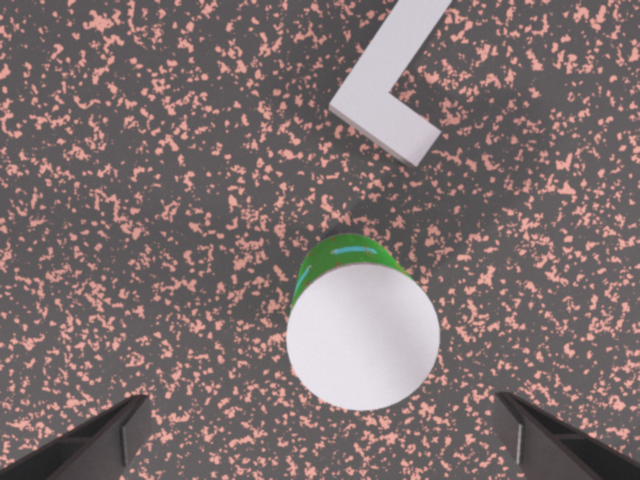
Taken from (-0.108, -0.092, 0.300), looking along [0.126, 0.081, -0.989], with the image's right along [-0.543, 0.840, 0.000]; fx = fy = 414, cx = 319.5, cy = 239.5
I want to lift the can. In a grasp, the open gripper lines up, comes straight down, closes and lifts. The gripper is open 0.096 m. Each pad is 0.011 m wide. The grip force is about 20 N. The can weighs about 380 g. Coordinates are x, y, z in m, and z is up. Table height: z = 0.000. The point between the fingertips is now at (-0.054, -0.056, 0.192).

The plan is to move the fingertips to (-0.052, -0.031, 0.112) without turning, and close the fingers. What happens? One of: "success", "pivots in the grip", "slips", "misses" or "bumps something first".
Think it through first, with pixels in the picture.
Open fingertips: (263, 347) and (464, 346)
Their height above the table: 0.112 m
Way in: clear.
Between the pads: nothing. They close 0.002 m short of it.
Answer: misses

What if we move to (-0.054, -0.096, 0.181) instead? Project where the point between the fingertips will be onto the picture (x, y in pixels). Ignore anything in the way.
(210, 323)
